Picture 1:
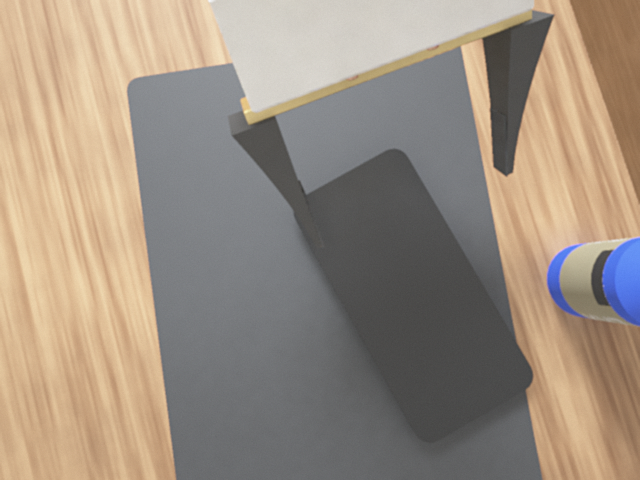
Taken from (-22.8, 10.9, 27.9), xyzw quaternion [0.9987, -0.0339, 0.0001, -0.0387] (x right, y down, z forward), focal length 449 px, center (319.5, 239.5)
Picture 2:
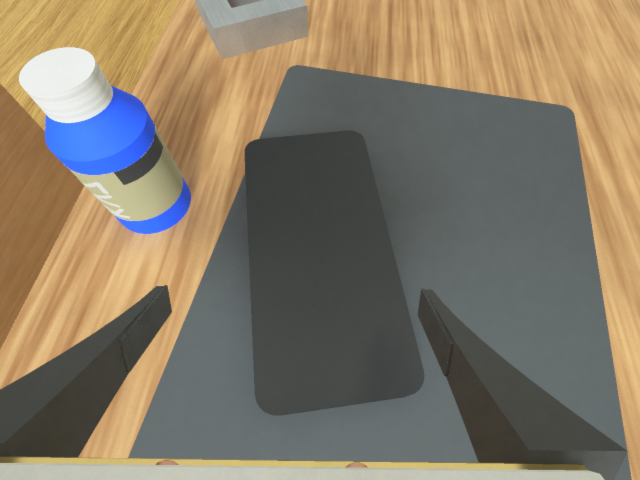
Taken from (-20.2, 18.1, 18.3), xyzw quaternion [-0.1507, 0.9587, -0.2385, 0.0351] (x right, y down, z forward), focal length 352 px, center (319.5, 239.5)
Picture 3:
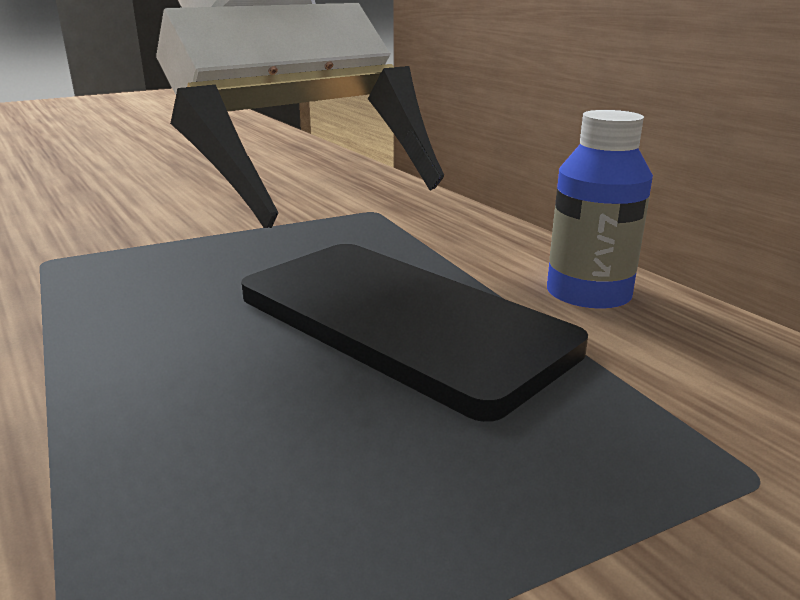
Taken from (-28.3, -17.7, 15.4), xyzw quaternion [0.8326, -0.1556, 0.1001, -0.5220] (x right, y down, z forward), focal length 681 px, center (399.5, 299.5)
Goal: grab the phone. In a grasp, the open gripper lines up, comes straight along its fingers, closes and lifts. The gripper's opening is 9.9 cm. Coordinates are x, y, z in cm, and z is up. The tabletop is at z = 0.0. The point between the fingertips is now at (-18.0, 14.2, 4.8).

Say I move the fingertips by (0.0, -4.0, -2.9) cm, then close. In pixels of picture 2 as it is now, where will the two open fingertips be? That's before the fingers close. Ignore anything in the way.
(229, 245) and (419, 247)

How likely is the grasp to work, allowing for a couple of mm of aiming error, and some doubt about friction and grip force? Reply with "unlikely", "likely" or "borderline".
unlikely

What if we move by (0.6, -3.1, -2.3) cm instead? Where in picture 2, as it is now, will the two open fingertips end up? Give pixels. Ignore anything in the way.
(207, 252) and (407, 254)

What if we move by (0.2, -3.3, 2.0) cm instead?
(188, 202) and (442, 205)

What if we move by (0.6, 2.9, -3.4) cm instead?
(154, 377) and (374, 380)
